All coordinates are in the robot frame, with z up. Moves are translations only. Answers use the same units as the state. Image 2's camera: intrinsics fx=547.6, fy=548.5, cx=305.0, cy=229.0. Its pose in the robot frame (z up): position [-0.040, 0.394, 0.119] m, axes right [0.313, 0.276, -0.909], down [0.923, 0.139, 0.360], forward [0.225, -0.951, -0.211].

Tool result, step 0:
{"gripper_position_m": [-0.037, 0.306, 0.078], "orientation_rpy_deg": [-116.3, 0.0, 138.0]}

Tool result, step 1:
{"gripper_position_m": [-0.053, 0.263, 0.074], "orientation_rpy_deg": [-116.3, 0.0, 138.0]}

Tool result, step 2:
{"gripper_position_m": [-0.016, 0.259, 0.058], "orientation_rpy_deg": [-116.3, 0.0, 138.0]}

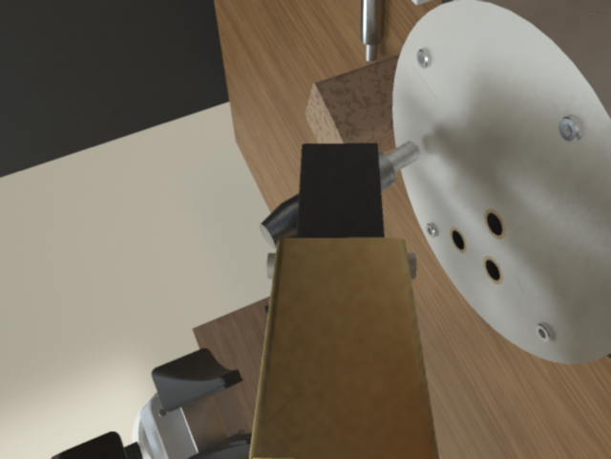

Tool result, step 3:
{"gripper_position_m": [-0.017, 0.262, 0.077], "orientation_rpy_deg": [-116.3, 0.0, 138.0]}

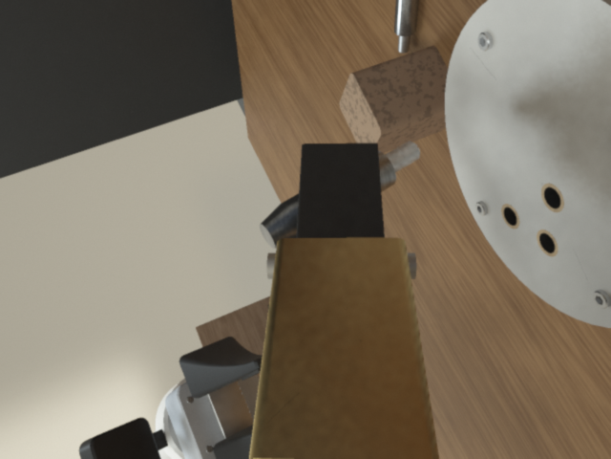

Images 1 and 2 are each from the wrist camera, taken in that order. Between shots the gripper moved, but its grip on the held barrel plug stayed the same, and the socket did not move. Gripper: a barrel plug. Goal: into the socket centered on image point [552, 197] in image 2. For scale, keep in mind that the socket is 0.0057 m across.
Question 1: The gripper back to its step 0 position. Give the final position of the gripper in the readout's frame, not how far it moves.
[-0.037, 0.306, 0.078]
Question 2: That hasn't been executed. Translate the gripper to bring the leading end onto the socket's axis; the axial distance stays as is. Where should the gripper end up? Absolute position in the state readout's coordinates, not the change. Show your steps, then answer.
Now at [-0.017, 0.262, 0.077]
Move by [0.020, 0.021, 0.000]
x: -0.017 + 0.020 = 0.003
y: 0.262 + 0.021 = 0.283
z: 0.077 + 0.000 = 0.077
So: [0.003, 0.283, 0.077]
